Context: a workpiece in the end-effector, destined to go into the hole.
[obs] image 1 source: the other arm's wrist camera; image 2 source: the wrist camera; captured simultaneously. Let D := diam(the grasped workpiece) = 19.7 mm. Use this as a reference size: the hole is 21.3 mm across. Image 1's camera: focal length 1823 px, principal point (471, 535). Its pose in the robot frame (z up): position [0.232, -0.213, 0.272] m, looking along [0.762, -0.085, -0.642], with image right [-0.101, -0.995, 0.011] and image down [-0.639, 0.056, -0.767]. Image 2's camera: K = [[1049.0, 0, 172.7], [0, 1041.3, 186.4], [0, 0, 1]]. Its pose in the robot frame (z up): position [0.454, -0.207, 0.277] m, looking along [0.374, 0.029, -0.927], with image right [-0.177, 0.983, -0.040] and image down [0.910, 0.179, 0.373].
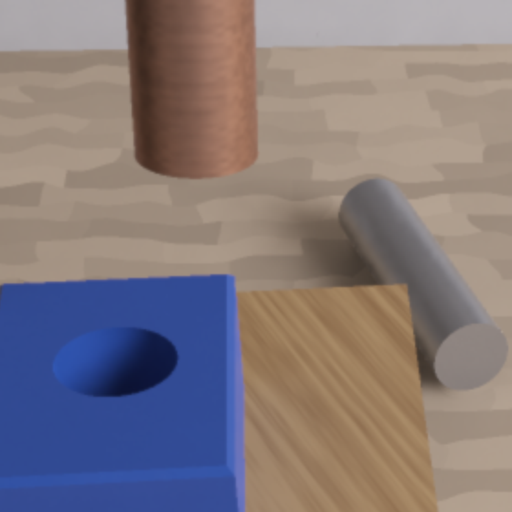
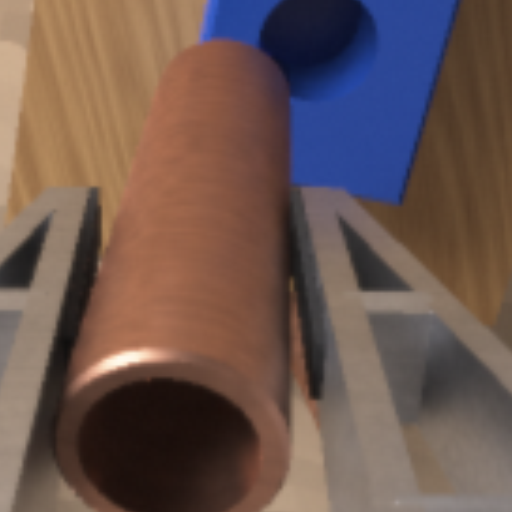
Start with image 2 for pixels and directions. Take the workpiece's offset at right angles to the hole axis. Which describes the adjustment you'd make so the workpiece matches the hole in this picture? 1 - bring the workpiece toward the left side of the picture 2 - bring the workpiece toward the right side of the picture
2
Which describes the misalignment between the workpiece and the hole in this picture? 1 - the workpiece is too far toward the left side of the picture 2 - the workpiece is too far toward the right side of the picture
1
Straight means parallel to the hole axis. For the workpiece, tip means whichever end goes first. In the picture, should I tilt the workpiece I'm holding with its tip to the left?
Yes
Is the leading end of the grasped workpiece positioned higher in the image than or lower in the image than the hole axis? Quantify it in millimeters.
Higher, 1 mm
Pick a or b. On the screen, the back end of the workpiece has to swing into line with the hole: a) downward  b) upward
b
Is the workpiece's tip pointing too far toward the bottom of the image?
No
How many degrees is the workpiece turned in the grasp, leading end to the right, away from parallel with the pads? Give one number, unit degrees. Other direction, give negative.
+4
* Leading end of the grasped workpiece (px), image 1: (196, 153)
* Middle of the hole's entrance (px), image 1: (115, 361)
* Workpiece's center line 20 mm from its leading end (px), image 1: (191, 31)
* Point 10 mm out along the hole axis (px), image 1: (109, 312)
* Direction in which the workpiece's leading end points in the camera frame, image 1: [-0.05, 0.82, 0.57]
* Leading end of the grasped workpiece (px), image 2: (222, 103)
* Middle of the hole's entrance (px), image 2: (318, 45)
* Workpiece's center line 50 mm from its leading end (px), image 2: (194, 285)
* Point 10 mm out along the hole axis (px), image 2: (323, 59)
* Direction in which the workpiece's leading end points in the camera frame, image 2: [0.10, -0.45, 0.89]
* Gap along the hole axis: 37 mm
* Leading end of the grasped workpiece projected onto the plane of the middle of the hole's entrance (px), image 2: (221, 41)
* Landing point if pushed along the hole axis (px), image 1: (215, 348)
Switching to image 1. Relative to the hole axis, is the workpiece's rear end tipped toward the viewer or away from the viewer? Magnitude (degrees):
Away, 5°
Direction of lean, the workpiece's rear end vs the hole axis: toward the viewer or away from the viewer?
Away
